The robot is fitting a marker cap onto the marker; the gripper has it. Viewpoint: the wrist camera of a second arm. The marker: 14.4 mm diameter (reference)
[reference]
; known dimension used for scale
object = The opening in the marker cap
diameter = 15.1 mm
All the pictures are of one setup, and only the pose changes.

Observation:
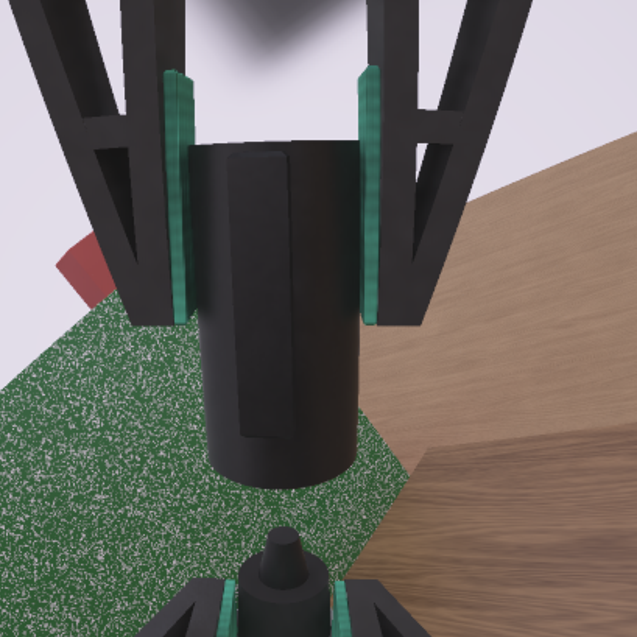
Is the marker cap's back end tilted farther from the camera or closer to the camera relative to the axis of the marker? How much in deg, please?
0°
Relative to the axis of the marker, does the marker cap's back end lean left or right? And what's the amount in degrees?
1° left
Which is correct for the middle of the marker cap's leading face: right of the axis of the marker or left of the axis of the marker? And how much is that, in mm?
0 mm
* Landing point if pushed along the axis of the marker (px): [283, 534]
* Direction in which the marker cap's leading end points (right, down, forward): [0.03, 0.93, 0.37]

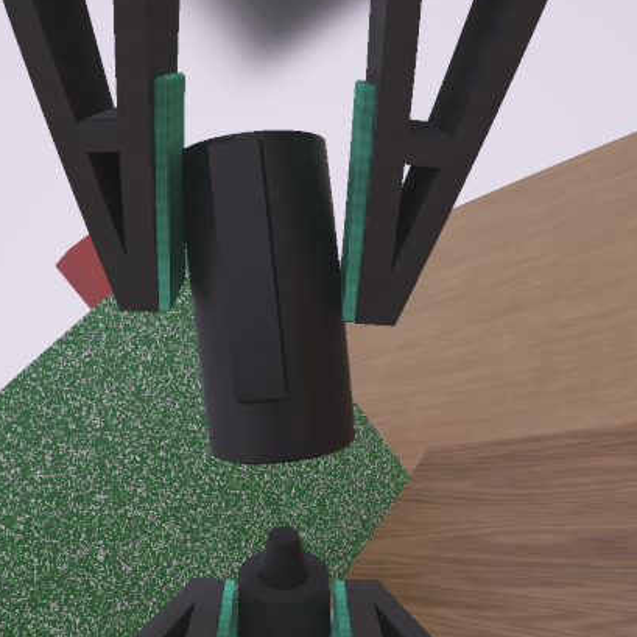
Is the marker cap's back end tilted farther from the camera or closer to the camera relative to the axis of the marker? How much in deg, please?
13° farther
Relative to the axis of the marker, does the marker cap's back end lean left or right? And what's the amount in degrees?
5° left
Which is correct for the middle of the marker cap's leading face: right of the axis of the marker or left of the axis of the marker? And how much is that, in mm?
0 mm
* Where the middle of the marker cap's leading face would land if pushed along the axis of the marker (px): [283, 526]
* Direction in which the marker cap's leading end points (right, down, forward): [0.11, 0.98, 0.14]

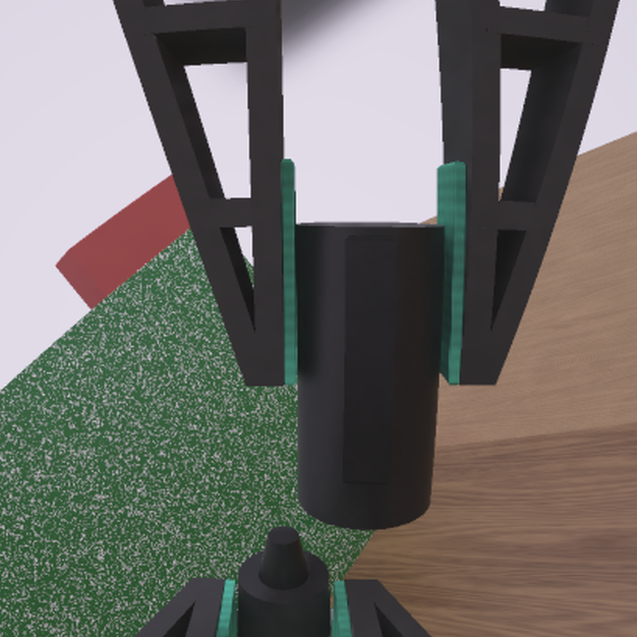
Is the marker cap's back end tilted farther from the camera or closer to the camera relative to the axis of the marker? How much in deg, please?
5° farther
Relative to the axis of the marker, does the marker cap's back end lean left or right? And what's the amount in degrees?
0°
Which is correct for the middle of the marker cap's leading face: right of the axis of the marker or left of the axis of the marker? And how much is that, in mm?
11 mm right
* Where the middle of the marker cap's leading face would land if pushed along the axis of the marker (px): [363, 513]
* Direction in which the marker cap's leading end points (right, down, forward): [0.02, 0.96, 0.28]

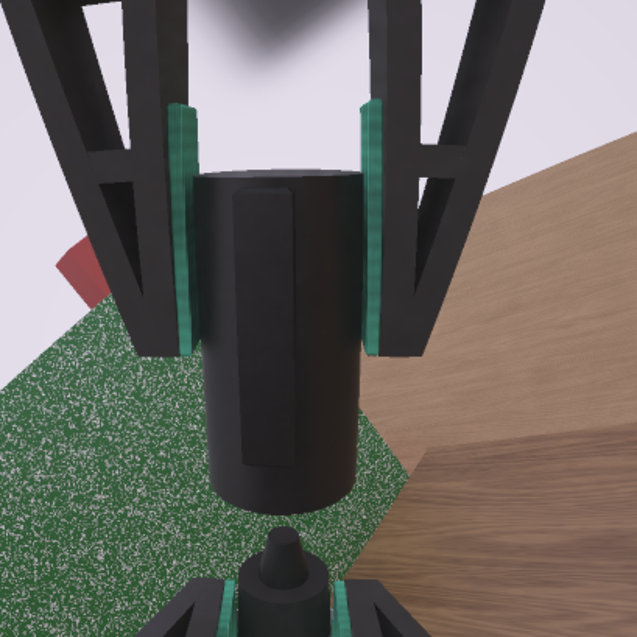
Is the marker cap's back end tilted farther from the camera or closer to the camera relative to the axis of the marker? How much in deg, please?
0°
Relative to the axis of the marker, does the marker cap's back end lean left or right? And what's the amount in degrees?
0°
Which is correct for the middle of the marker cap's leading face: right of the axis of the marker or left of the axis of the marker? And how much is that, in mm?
0 mm
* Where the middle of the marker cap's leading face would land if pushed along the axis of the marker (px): [283, 535]
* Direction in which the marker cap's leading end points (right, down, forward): [0.02, 0.93, 0.37]

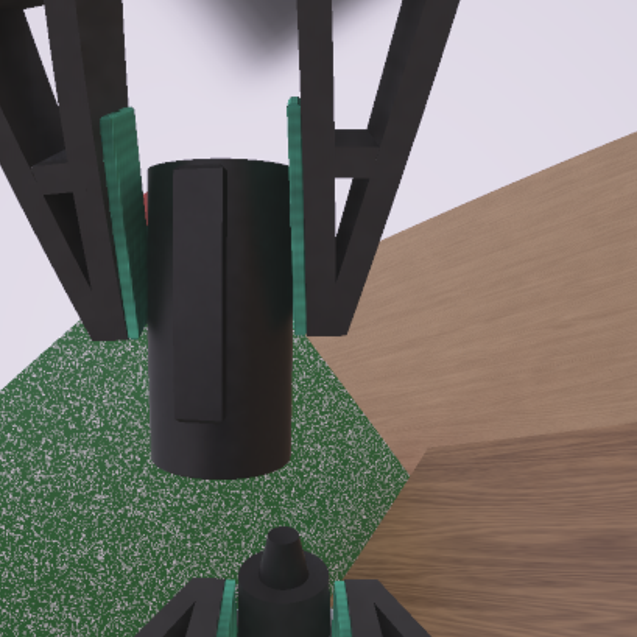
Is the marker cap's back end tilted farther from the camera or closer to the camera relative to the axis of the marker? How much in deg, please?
11° farther
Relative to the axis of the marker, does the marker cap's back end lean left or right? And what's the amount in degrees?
2° right
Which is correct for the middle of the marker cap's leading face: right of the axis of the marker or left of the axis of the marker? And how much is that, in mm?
8 mm left
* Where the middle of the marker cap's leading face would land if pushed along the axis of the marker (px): [224, 518]
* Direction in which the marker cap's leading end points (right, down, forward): [-0.01, 0.98, 0.19]

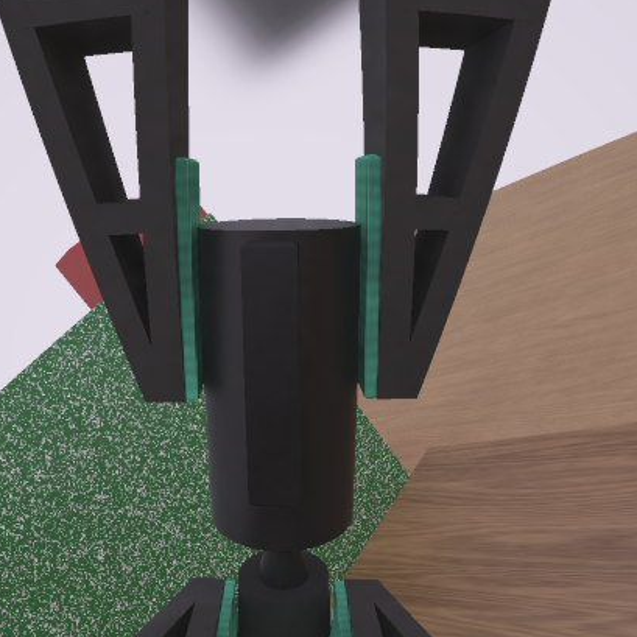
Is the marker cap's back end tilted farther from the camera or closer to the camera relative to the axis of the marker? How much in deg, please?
3° farther
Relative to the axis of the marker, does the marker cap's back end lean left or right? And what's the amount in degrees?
0°
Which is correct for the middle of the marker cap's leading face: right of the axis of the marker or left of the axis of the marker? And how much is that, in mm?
0 mm
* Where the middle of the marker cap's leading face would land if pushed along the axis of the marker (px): [282, 533]
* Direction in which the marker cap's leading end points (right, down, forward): [0.02, 0.95, 0.32]

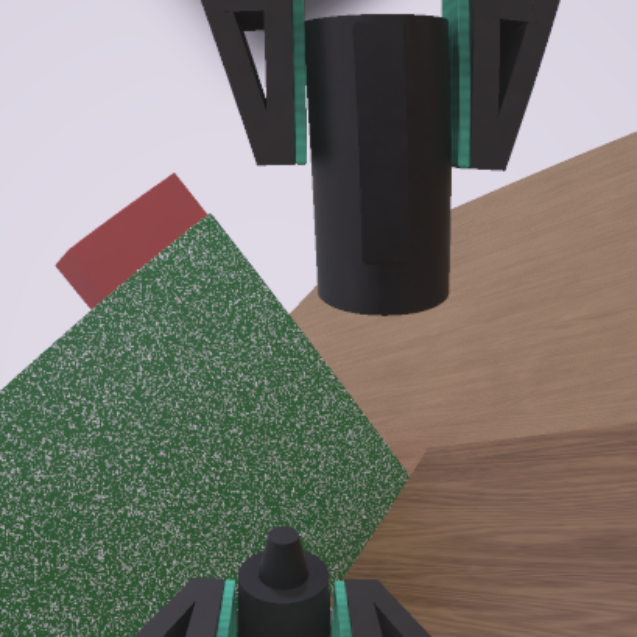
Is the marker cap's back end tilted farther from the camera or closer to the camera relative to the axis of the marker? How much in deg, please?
6° closer
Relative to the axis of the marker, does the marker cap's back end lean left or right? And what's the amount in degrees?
2° left
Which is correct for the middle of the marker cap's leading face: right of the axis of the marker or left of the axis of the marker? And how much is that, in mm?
13 mm right
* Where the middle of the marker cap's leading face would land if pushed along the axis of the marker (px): [374, 473]
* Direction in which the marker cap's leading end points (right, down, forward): [0.07, 0.88, 0.46]

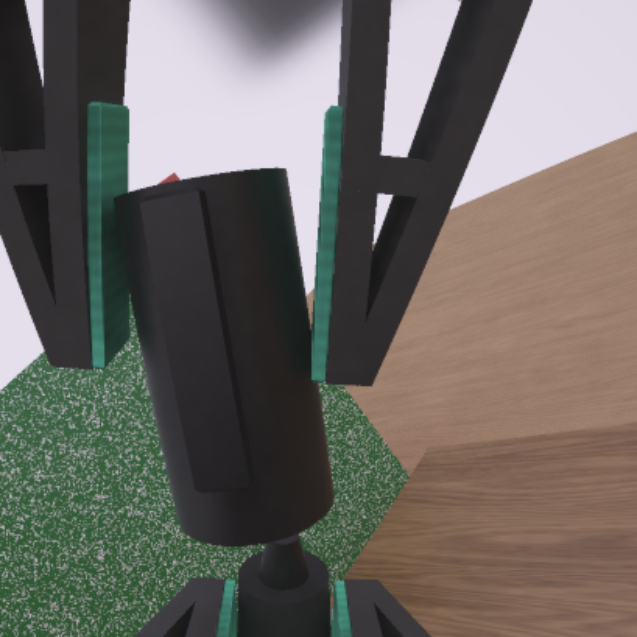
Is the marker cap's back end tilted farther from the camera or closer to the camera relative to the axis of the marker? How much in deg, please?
7° farther
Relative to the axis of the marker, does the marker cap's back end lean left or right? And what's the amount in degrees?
8° left
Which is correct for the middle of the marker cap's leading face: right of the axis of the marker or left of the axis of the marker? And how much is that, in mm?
3 mm left
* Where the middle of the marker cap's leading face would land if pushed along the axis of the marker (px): [258, 567]
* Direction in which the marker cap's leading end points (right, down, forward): [0.16, 0.95, 0.25]
